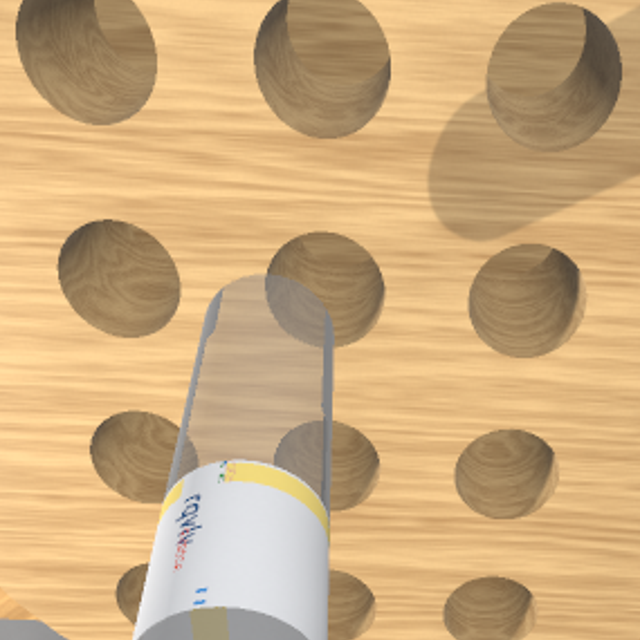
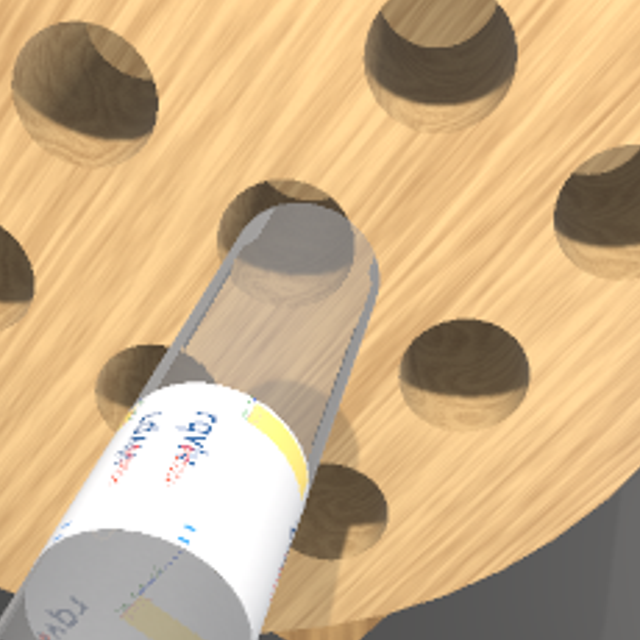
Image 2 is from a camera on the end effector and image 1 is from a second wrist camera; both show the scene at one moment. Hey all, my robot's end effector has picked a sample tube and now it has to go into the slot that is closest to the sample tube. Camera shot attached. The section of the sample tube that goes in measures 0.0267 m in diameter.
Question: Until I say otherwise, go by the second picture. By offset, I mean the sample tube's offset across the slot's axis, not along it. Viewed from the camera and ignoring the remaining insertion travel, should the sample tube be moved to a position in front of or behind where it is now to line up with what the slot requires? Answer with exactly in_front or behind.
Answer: behind
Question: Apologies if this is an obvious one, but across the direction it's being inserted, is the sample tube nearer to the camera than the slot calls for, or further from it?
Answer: nearer
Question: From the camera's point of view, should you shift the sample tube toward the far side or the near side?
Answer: The far side
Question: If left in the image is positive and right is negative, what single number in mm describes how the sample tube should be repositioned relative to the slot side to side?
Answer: +4.8 mm
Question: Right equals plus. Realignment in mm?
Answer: -4.8 mm
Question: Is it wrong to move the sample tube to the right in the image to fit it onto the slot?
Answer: Yes
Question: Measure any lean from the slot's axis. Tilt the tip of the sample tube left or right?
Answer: Left
